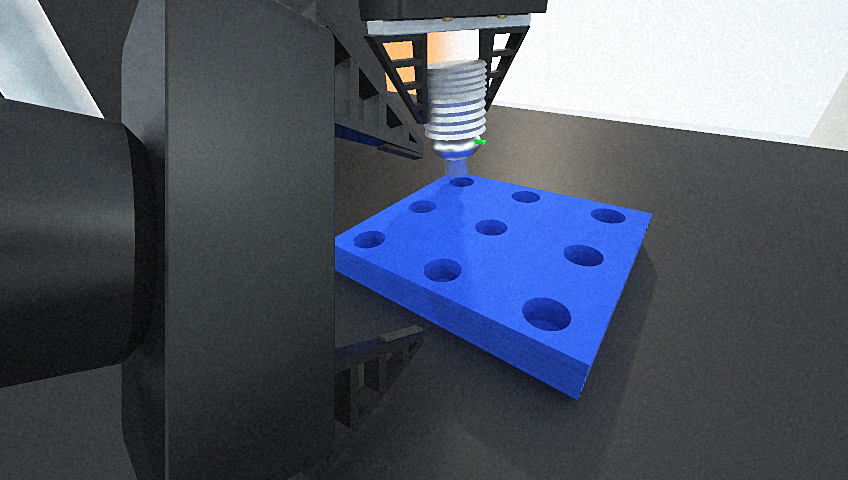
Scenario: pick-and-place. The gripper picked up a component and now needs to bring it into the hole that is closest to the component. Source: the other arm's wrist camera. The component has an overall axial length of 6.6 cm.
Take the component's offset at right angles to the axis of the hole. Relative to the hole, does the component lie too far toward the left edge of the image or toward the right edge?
It lies too far toward the left edge.
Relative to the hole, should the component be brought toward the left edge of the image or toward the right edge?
It should be brought toward the right edge.
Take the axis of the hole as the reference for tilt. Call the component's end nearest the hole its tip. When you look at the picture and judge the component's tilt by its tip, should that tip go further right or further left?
The tip should go further left.
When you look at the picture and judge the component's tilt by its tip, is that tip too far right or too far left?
The tip is too far right.
